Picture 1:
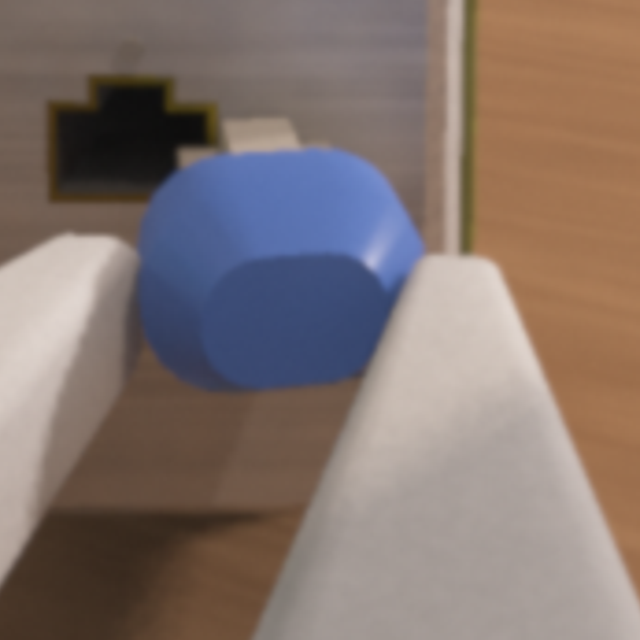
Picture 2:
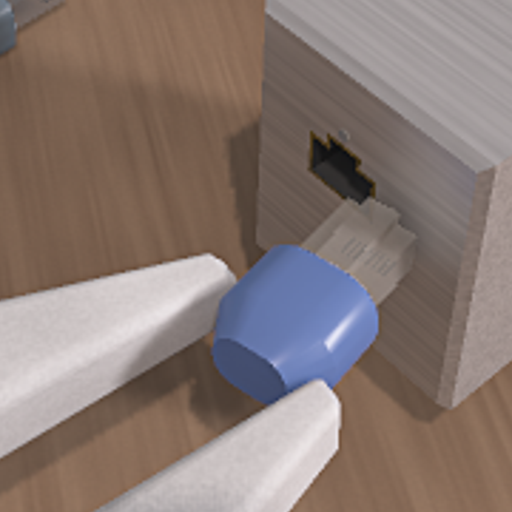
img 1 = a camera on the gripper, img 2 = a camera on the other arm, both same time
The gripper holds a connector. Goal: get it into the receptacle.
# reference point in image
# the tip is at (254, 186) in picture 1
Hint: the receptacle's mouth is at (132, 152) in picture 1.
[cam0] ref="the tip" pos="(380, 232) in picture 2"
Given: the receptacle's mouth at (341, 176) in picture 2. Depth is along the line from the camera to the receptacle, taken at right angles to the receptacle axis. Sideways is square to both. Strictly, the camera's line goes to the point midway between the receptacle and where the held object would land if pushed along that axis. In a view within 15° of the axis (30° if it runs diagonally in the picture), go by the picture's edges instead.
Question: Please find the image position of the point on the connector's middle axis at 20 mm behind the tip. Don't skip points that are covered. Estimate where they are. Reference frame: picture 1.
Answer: (278, 261)
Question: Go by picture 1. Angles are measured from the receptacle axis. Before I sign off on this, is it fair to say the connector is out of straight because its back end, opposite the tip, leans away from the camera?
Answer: No
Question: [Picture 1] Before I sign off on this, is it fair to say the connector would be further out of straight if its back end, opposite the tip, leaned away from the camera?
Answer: No
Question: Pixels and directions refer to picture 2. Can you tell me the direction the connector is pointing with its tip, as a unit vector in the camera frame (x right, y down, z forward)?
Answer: [0.56, -0.45, 0.69]
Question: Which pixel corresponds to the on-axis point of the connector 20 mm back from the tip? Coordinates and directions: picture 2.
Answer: (301, 315)
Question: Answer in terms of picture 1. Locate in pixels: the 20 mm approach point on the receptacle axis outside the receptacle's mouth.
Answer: (70, 250)
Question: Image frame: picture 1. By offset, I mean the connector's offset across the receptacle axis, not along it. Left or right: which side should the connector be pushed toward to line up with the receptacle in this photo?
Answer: left
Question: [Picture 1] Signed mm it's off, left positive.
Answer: -9.8 mm
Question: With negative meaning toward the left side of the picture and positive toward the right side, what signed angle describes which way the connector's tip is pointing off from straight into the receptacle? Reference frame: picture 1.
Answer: -9°
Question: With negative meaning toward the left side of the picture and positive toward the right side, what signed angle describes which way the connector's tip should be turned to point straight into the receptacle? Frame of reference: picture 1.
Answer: +9°
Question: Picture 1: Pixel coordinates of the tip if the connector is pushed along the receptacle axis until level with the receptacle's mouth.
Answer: (257, 179)
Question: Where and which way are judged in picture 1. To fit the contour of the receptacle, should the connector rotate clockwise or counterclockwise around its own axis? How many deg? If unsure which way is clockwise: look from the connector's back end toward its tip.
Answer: 0°
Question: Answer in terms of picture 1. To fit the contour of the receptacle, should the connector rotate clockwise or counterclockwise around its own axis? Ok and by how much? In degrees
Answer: 0°
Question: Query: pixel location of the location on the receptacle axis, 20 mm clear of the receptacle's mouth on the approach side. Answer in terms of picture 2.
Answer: (237, 246)
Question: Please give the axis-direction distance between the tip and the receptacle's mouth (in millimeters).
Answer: 1.7
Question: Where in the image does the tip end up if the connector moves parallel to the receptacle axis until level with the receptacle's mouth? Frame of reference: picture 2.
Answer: (388, 226)
